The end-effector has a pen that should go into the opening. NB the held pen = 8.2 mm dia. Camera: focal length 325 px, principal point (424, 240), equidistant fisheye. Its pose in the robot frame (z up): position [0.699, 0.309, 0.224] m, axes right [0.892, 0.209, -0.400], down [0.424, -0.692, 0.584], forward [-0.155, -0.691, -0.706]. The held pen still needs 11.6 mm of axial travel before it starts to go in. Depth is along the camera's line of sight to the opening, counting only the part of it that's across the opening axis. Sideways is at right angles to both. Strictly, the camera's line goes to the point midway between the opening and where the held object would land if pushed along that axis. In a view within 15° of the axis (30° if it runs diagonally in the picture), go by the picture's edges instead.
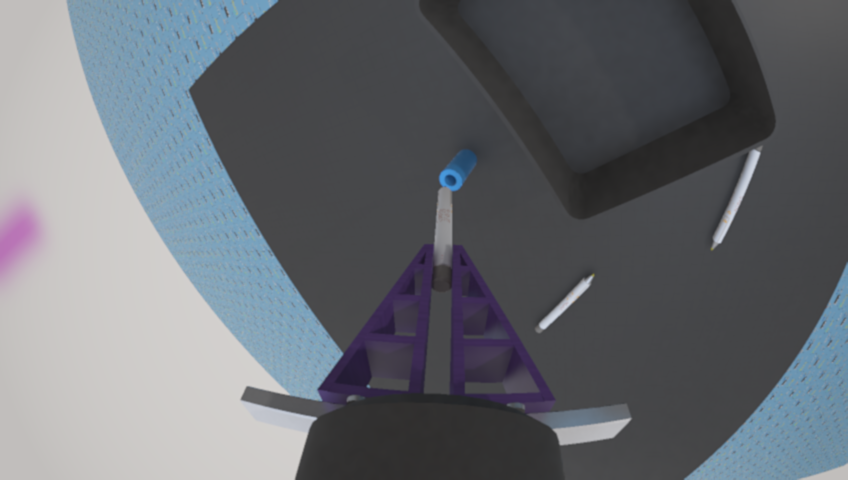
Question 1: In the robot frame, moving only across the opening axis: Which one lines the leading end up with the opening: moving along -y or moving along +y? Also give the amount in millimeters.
1.5 mm -y
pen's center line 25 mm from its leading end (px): (444, 203)
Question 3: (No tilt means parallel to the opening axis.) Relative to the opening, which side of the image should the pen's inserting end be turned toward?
Right
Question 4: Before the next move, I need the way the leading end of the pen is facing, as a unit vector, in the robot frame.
[-0.30, -0.20, -0.94]
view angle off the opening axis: 34°
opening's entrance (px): (450, 180)
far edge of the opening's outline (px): (447, 184)
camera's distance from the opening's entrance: 22.3 cm
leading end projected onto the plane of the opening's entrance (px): (451, 178)
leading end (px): (445, 186)
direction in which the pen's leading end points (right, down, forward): [0.07, -0.54, 0.84]
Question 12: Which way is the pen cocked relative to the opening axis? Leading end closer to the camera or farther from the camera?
farther
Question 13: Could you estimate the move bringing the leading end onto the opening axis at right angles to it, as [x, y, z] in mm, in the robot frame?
[-0.1, -1.5, 0.0]
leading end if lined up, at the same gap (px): (444, 188)
